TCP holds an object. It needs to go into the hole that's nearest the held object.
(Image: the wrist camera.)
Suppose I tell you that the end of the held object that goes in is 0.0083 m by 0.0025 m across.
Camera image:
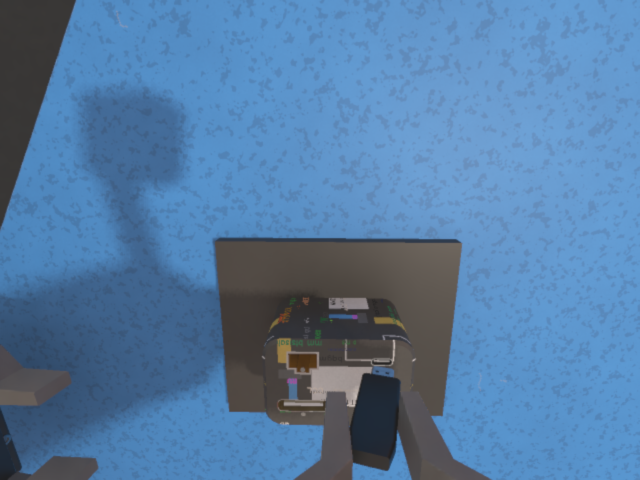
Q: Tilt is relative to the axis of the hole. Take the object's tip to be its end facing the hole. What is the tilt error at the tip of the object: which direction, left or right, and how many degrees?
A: Right, 14°
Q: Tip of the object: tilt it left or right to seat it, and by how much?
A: Left by 14°
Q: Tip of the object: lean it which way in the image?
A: Left
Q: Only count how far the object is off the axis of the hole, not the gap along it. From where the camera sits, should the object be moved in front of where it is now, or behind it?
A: behind
